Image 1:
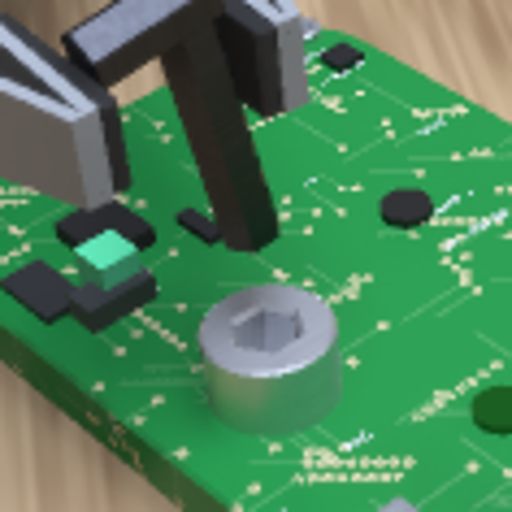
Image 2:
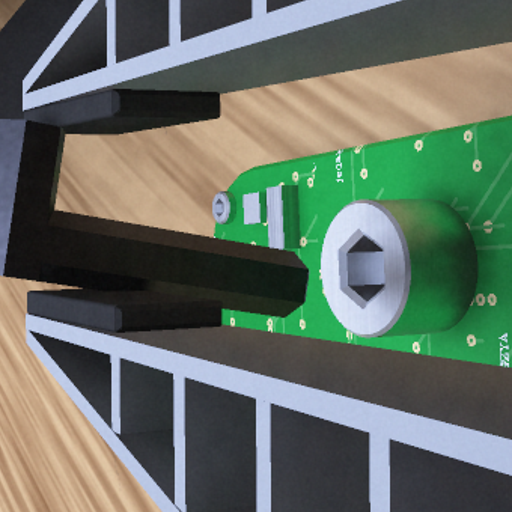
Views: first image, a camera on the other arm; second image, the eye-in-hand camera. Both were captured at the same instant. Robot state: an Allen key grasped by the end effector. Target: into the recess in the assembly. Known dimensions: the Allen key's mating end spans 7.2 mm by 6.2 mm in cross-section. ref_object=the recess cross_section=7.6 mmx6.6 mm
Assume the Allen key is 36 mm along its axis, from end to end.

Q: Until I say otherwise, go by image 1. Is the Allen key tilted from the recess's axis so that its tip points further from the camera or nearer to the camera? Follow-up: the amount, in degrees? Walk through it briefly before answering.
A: If it were straight, the Allen key would be seen about 52° from end-on
It's seen about 47° from end-on
Its tail end leans 52 - 47 = 5° nearer to the camera, so its tip points further from the camera
So: 5° further
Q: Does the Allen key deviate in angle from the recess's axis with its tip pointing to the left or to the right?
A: right
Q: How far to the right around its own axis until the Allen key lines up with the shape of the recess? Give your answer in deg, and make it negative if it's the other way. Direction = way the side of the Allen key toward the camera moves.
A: 4
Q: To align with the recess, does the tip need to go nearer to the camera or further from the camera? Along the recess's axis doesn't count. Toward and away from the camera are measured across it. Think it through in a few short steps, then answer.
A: Image 1: tip at [252, 234], recess at [267, 327]
Image 2: tip at [292, 285], recess at [360, 268]
Let g be the gap along the axis, d the offset away from image 1's camera, and s the offset to the right in image 1
s ≈ -0.2 mm
In image 1 it looks 10.3 mm out along the axis: 0.76 g + 0.65 d = 10.3
In image 2 it looks 7.1 mm out along the axis: 0.79 g - 0.51 d + 0.35 s = 7.1
Solving: g = 11.0 mm, d = 3.0 mm
So: nearer
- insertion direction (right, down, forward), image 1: [0.07, 0.71, 0.70]
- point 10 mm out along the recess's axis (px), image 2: [286, 271]
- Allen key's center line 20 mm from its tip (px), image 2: [126, 258]
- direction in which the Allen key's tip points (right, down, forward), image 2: [0.92, 0.15, 0.37]
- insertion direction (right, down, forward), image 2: [0.93, -0.02, 0.38]
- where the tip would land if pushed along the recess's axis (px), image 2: [376, 281]
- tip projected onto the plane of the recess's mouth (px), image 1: [262, 310]
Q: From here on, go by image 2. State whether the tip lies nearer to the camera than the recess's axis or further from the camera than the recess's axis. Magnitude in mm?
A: 2.5 mm nearer
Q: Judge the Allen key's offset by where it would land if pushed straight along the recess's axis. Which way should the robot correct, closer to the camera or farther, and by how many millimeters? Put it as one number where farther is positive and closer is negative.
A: +2.5 mm
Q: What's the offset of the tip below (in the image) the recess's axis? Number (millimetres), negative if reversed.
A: 1.5
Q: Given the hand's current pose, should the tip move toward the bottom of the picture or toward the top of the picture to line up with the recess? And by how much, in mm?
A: 1.5 mm up
